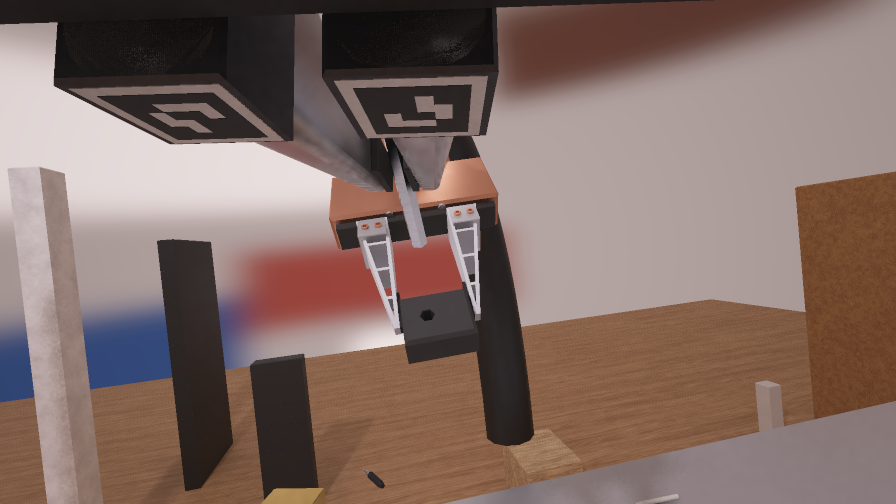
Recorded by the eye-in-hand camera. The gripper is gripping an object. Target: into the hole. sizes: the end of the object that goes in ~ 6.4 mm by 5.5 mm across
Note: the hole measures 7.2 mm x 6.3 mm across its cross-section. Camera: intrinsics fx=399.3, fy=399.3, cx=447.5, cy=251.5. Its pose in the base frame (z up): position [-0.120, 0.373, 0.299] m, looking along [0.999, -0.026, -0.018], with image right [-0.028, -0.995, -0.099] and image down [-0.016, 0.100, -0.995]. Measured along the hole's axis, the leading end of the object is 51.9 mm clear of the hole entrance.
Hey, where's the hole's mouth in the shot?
(427,314)
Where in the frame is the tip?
(419,243)
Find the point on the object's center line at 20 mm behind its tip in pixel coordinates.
(408,200)
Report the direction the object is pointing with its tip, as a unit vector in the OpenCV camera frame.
[0.14, 0.74, 0.66]
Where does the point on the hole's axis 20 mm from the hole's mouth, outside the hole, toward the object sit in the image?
(423,286)
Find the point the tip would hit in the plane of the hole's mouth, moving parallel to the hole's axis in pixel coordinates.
(431,328)
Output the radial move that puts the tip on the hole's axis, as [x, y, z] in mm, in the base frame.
[6.4, 1.3, 5.4]
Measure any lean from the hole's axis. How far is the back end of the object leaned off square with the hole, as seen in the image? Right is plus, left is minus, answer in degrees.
-5°
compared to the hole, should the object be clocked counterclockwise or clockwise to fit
counterclockwise
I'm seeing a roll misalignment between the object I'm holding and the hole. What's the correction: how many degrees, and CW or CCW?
21° CCW
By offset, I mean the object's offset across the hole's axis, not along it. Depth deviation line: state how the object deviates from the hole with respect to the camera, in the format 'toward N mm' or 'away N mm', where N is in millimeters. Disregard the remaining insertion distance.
toward 8.4 mm
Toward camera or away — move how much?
8.4 mm away from the camera.
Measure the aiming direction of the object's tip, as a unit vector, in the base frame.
[0.65, -0.09, -0.76]
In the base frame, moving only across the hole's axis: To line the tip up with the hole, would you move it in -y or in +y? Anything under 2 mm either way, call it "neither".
neither
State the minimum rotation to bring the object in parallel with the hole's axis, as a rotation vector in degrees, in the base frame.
[4, 0, 3]
